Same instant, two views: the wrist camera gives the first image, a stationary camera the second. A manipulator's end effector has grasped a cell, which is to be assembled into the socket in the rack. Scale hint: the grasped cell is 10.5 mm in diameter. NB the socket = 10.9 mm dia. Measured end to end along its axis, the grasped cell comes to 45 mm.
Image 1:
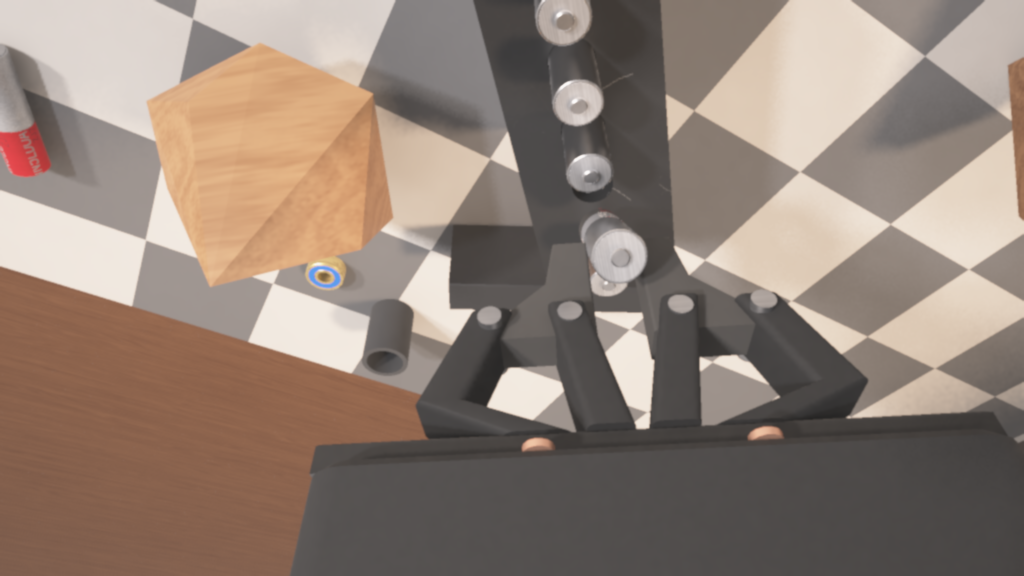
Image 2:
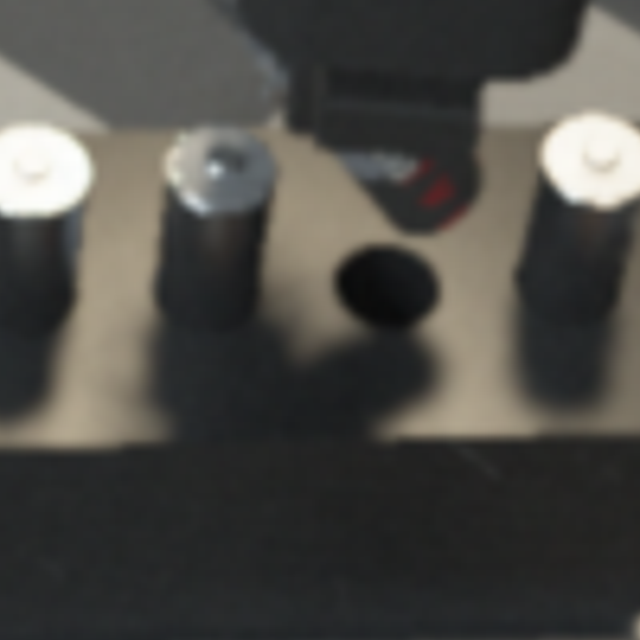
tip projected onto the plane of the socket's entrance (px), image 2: (417, 284)
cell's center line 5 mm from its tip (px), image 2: (413, 165)
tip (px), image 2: (436, 194)
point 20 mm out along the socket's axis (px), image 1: (600, 235)
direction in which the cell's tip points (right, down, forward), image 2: [0.53, 0.51, 0.67]
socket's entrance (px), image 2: (387, 286)
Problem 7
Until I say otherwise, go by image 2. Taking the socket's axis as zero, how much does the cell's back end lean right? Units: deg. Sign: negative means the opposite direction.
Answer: -33
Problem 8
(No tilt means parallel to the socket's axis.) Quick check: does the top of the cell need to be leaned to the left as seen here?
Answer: No.
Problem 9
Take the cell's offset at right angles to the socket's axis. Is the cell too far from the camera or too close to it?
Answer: Too far from the camera, by 0.9 mm.
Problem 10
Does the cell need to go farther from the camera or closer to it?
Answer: Closer to the camera, by 0.9 mm.
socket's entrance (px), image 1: (592, 186)
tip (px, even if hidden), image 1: (599, 229)
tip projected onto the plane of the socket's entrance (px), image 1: (594, 195)
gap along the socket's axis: 14.1 mm
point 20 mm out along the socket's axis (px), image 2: (413, 156)
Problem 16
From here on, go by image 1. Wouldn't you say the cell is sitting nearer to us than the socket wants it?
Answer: No
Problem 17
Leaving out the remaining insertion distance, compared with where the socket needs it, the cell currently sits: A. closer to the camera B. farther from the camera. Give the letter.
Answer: B
